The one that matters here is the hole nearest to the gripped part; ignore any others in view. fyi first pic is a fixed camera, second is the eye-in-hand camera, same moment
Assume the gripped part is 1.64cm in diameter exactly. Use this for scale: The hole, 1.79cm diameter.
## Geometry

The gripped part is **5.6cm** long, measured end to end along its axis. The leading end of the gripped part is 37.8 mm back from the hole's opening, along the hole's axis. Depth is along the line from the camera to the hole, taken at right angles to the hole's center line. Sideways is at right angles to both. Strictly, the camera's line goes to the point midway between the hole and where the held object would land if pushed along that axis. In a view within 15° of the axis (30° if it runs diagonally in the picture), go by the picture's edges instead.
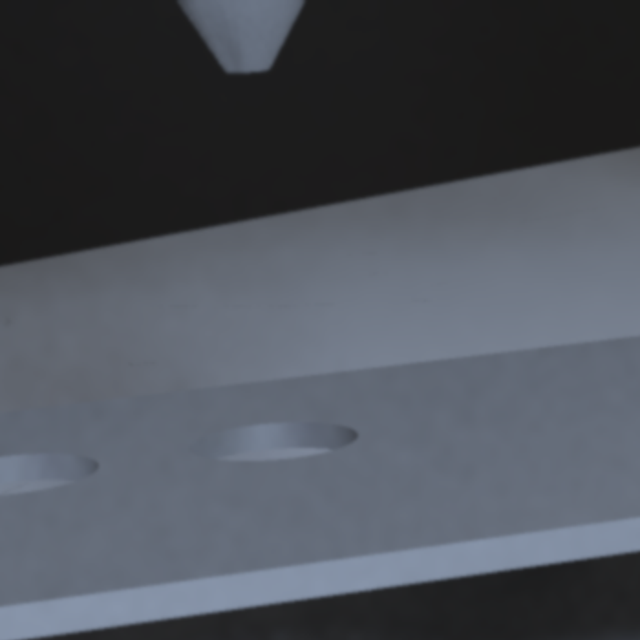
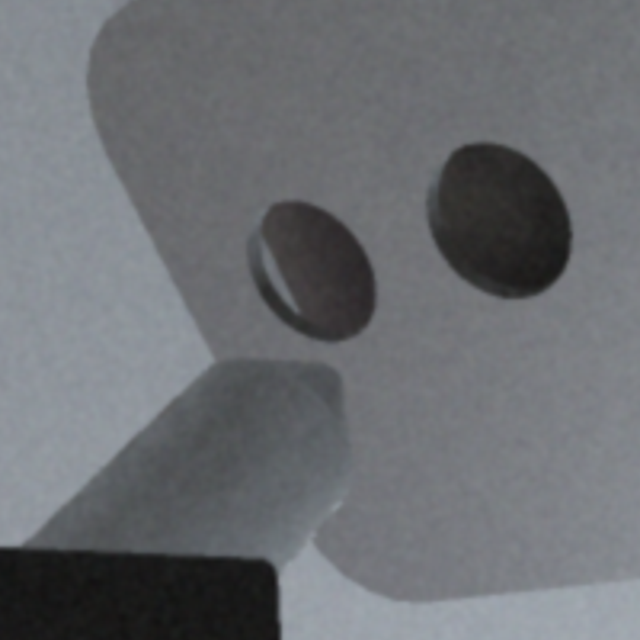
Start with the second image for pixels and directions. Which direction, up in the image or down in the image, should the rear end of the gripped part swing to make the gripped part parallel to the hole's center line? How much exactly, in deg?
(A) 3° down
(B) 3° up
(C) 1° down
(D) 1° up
B
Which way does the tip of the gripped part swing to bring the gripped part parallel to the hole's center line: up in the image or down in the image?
down
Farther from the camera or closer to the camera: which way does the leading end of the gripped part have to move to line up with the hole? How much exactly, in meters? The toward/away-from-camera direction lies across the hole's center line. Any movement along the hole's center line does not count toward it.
0.0003 m farther
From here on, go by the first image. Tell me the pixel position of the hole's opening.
[273, 440]
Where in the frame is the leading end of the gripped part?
[247, 70]
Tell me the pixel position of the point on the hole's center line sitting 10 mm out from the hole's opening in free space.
[266, 346]
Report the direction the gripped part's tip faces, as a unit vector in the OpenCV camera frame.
[0.06, 0.95, 0.32]
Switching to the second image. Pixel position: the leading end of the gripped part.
[324, 382]
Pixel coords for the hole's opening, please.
[498, 223]
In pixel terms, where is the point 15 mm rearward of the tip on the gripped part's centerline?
[241, 472]
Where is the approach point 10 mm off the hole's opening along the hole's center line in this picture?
[457, 260]
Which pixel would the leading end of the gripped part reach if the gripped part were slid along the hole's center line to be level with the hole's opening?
[500, 221]
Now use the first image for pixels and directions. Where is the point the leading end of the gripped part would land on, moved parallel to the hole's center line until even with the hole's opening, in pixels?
[276, 440]
